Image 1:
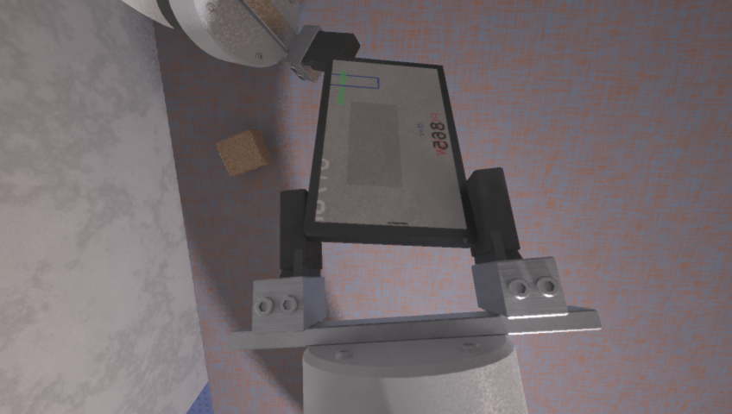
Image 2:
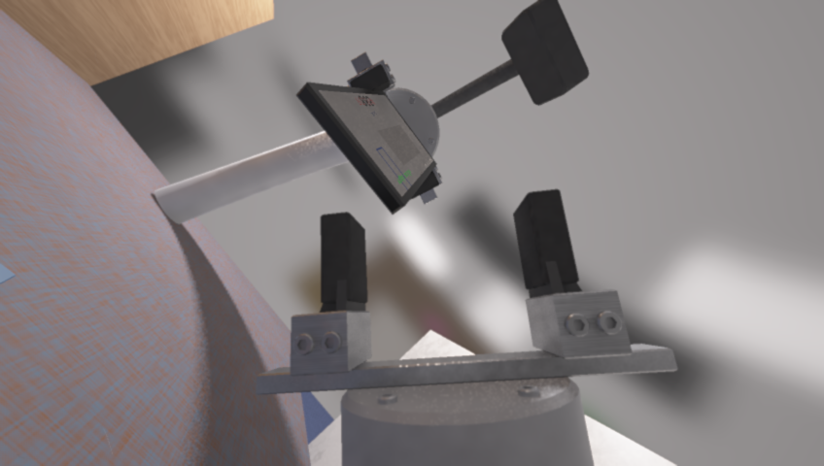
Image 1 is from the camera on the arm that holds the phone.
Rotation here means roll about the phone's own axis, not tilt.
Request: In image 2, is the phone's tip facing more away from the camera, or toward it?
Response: Toward

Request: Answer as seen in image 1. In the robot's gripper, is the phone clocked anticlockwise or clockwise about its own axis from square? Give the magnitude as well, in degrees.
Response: Clockwise, 11.9°

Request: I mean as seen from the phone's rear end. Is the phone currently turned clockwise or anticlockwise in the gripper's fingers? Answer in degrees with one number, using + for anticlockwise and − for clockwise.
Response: -11.9
